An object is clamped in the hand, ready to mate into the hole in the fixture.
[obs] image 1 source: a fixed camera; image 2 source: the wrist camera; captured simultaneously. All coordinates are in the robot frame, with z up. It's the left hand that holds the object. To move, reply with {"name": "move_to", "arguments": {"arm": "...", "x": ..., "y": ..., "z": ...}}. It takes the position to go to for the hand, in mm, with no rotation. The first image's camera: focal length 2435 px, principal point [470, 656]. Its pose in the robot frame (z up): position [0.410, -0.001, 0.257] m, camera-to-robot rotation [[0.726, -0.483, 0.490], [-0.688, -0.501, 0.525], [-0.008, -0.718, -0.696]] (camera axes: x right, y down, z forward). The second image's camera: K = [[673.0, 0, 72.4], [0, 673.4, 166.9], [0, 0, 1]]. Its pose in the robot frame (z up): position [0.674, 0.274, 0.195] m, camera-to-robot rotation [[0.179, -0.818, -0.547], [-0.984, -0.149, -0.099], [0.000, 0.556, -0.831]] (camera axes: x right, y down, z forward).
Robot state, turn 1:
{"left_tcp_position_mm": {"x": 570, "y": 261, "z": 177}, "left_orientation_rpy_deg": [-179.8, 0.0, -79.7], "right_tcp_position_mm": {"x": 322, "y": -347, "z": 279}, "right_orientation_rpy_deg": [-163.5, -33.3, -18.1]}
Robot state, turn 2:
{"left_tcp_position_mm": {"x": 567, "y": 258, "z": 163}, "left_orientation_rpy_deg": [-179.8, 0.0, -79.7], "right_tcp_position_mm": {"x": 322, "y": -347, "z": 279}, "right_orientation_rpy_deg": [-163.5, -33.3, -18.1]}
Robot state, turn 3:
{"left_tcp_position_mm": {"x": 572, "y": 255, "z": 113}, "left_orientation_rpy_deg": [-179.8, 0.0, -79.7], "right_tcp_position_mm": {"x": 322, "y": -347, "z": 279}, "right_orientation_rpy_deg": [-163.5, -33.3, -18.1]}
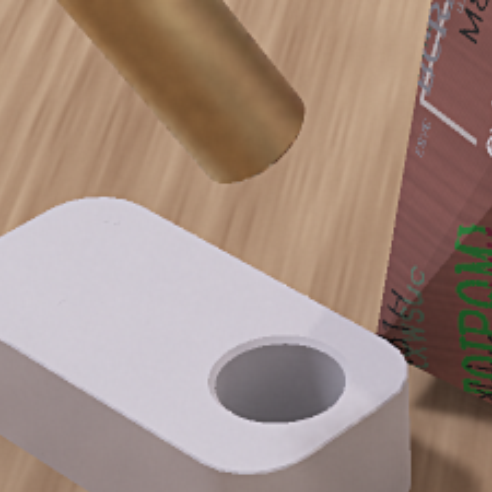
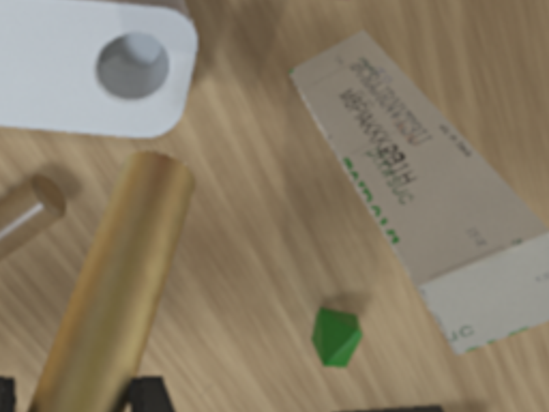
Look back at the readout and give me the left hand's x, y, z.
{"x": 572, "y": 255, "z": 113}

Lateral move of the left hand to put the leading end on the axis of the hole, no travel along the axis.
{"name": "move_to", "arguments": {"arm": "left", "x": 575, "y": 258, "z": 113}}

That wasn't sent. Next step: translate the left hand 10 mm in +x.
{"name": "move_to", "arguments": {"arm": "left", "x": 582, "y": 255, "z": 113}}

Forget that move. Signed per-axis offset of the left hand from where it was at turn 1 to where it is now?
{"x": 2, "y": -6, "z": -64}
